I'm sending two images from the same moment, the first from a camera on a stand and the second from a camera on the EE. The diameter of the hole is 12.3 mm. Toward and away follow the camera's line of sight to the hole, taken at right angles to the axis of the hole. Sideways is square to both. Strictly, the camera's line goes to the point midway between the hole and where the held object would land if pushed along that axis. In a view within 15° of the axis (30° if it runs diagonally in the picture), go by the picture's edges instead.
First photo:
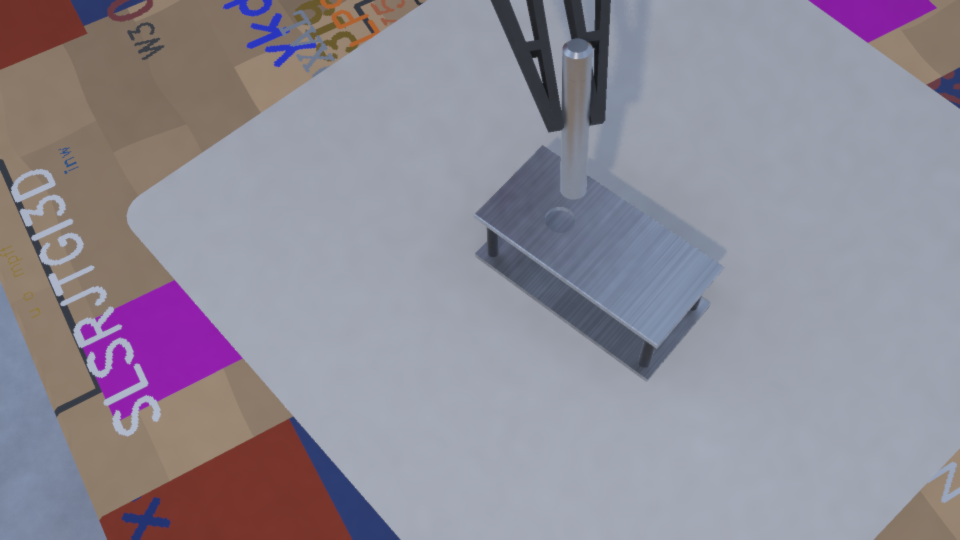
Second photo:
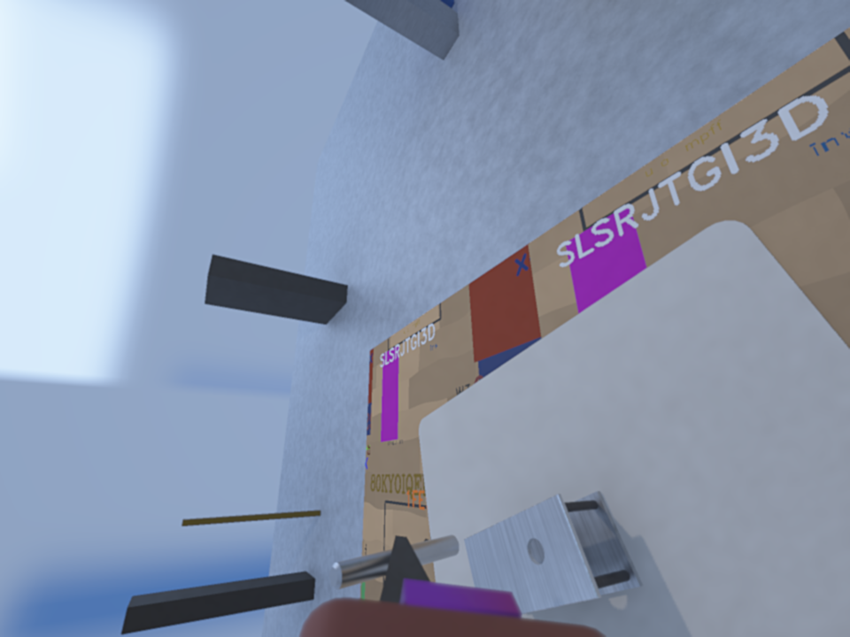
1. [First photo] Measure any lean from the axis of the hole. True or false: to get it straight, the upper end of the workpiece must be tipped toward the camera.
True
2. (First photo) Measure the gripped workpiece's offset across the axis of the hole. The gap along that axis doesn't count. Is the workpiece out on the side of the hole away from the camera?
No
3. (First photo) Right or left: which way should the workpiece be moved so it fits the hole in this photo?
left
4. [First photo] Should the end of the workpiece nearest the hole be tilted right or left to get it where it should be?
left
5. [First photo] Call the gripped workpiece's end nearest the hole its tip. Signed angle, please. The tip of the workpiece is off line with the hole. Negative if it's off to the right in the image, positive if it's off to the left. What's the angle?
-3°
